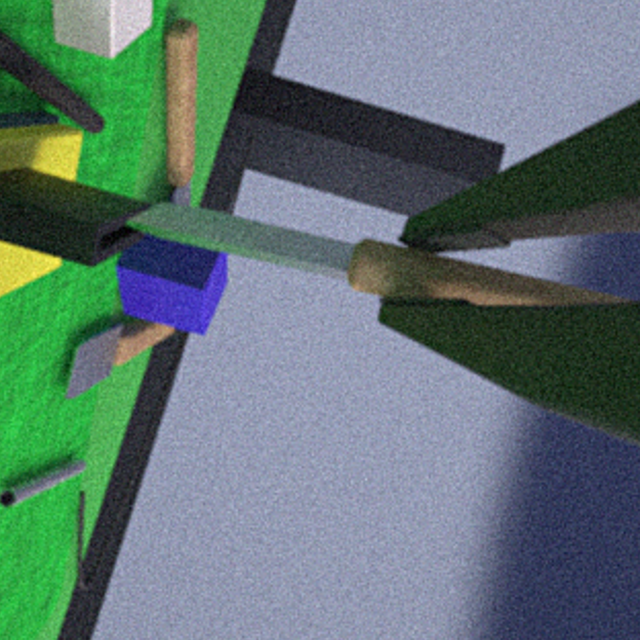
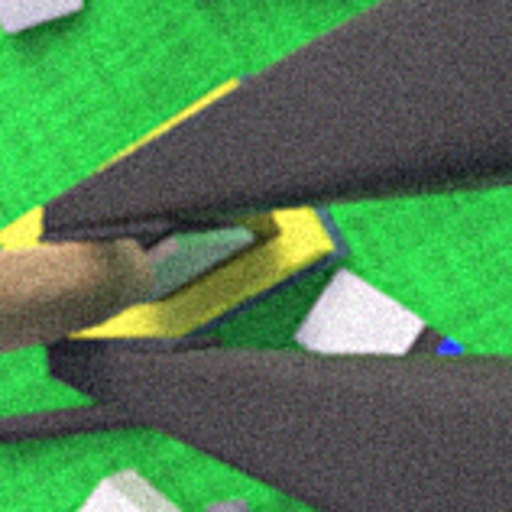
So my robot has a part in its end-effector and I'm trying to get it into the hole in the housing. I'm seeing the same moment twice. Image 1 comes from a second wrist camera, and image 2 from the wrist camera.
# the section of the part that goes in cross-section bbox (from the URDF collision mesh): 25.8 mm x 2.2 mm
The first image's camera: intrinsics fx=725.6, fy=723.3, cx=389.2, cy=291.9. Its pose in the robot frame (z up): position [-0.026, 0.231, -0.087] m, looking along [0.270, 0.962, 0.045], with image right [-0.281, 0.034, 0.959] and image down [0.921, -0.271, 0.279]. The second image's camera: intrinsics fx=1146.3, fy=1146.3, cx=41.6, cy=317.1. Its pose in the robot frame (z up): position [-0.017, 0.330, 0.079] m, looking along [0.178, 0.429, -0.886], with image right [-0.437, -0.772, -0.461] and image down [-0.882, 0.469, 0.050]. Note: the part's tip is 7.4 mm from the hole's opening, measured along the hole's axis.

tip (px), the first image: (145, 213)
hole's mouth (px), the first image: (123, 233)
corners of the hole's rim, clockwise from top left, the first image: (101, 236), (145, 215), (142, 230), (98, 252)
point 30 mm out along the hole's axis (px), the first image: (239, 266)
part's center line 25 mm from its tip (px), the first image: (250, 237)
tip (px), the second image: (205, 265)
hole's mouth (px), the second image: (157, 249)
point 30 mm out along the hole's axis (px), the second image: (97, 249)
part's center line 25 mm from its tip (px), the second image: (162, 273)
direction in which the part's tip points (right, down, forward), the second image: [0.43, -0.10, 0.90]
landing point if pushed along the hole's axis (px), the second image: (217, 265)
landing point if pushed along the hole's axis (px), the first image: (114, 204)
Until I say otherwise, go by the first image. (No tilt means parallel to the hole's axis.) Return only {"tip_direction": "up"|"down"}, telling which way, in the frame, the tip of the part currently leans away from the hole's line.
{"tip_direction": "down"}
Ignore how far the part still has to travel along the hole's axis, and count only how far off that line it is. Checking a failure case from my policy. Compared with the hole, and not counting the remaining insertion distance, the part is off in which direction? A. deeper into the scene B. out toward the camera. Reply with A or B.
B
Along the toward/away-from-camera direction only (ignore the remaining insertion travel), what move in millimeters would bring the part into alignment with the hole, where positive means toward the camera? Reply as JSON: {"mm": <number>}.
{"mm": -12}
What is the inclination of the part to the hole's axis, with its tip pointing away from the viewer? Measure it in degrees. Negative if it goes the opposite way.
1
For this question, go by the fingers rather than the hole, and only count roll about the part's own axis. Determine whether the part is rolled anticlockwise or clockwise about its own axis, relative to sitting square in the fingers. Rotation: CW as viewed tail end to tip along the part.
anticlockwise
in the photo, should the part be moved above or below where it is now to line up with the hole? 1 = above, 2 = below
2
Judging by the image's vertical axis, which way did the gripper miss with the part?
Up
